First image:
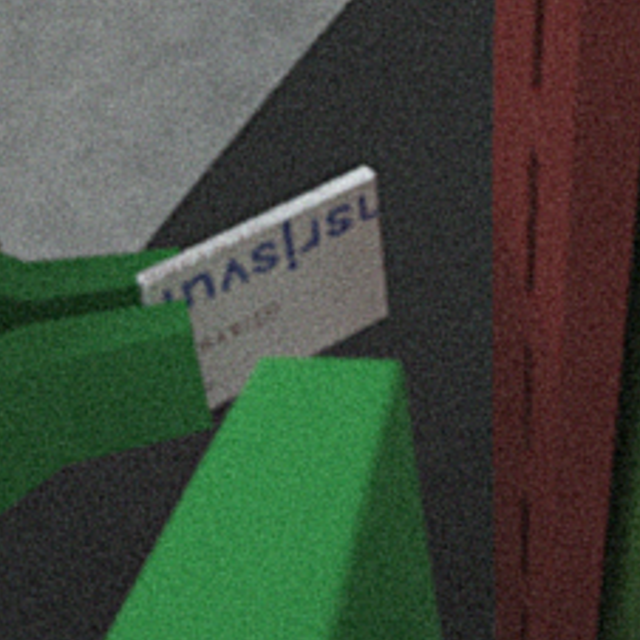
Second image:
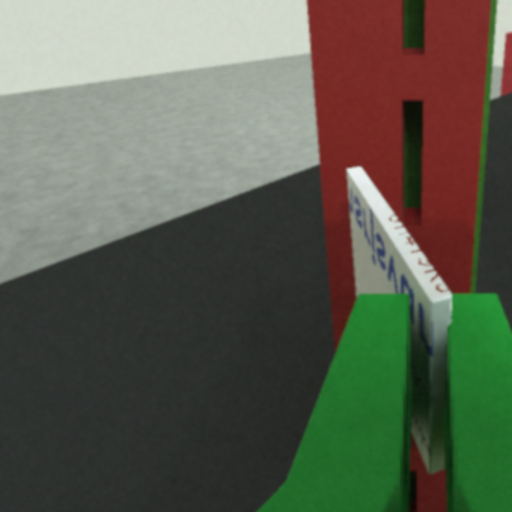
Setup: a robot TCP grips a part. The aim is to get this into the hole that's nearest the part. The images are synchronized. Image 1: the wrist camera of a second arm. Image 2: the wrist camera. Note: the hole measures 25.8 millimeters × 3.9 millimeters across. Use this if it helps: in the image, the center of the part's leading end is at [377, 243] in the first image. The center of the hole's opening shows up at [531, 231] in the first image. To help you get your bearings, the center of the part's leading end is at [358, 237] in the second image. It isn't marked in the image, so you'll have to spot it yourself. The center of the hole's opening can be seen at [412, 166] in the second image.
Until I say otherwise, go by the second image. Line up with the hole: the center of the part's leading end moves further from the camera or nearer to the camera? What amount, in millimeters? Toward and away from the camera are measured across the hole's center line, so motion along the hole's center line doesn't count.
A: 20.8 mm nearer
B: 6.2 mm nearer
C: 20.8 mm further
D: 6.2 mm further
B

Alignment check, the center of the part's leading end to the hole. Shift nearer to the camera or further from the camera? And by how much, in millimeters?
Nearer, 6.2 mm

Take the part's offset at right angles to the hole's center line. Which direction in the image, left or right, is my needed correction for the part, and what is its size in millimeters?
Right, 7.0 mm

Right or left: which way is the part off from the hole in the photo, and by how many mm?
Left, 7.0 mm

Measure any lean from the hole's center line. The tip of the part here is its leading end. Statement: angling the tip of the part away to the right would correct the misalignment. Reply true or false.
true

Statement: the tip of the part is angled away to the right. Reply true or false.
false

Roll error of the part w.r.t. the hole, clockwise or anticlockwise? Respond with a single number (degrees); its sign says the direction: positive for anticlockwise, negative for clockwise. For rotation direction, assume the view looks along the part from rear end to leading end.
1
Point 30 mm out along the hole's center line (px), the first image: [293, 273]
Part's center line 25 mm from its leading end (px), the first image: [209, 328]
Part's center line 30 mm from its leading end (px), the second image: [432, 379]
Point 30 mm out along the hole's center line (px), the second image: [405, 252]
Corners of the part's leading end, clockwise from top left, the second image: [346, 168], [360, 166], [368, 296], [356, 299]
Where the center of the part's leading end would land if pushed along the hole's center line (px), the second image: [371, 189]
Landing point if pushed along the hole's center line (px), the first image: [513, 218]
